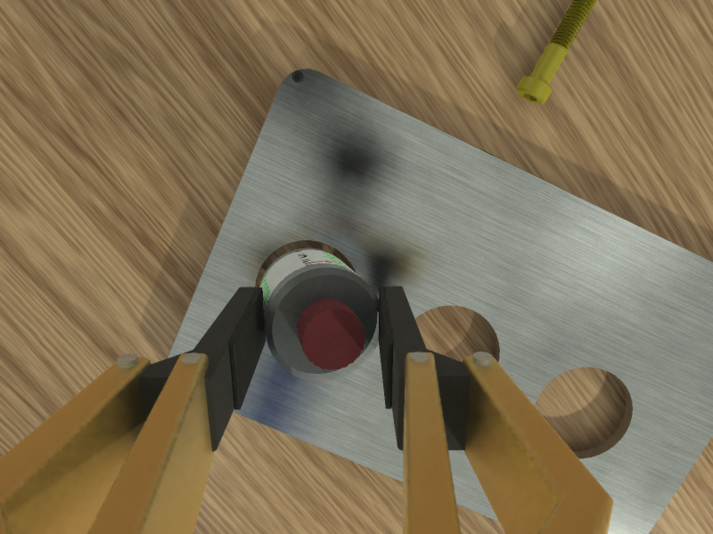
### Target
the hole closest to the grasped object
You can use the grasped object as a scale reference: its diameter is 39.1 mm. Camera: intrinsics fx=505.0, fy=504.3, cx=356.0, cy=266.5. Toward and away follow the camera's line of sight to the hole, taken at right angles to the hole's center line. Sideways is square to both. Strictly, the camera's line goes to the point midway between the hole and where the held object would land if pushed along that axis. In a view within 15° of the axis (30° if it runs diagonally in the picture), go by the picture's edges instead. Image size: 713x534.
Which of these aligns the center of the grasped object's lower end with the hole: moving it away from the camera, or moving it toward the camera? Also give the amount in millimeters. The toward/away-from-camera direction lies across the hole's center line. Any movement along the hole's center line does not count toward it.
Away, 0.1 mm
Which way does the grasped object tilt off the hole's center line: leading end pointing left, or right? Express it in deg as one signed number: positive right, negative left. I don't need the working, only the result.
-12.8
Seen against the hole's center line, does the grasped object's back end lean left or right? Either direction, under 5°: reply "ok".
Right
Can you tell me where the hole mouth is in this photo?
[307, 292]
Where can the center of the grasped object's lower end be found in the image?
[306, 294]
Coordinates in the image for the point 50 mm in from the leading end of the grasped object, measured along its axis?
[330, 333]
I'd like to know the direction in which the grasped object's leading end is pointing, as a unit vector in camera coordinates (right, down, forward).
[-0.24, -0.19, 0.95]
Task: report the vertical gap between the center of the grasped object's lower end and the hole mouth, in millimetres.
4.3 mm
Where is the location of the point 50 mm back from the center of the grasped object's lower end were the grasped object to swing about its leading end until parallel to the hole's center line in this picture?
[292, 335]
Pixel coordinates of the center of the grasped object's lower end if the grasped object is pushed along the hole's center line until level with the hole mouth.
[307, 291]
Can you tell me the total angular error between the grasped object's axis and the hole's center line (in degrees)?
13.7°
